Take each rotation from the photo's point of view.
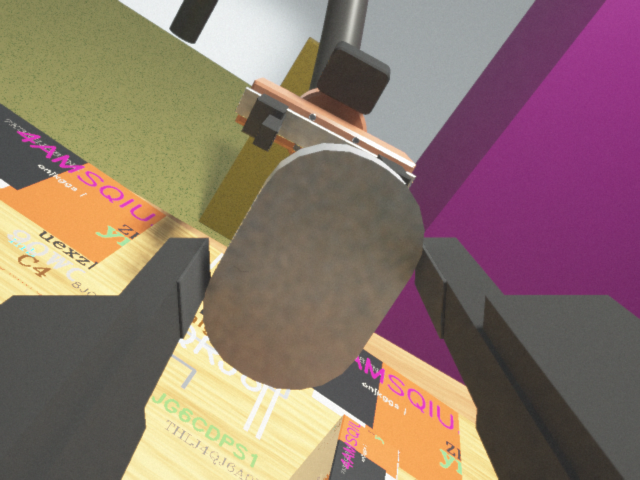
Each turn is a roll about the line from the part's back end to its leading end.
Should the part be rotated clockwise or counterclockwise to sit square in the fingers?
counterclockwise
